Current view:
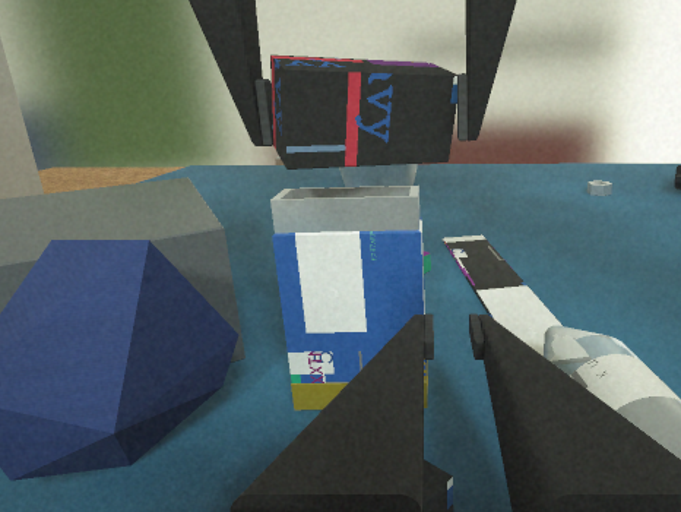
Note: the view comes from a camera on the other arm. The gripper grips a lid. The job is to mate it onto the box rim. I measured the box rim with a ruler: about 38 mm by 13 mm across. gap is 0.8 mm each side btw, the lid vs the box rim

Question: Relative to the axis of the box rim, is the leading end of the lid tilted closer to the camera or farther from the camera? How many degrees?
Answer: farther, 10°

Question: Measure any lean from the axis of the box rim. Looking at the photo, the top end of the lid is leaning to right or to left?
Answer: right

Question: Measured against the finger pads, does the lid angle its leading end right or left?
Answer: left

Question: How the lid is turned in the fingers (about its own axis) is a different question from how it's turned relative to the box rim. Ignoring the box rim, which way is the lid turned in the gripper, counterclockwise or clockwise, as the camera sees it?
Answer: It's turned counterclockwise in the gripper.

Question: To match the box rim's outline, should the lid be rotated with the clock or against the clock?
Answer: with

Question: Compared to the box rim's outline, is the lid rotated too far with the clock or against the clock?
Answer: against
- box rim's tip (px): (347,192)
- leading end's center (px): (362,154)
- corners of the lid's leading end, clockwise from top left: (272,145), (421,142), (448,162), (286,170)
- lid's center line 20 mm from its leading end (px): (366,75)
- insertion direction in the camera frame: [0.03, 0.95, 0.32]
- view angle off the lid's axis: 71°
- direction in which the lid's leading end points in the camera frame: [-0.12, 0.88, 0.46]
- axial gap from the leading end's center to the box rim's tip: 10.2 mm
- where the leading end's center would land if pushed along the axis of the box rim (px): (364,192)
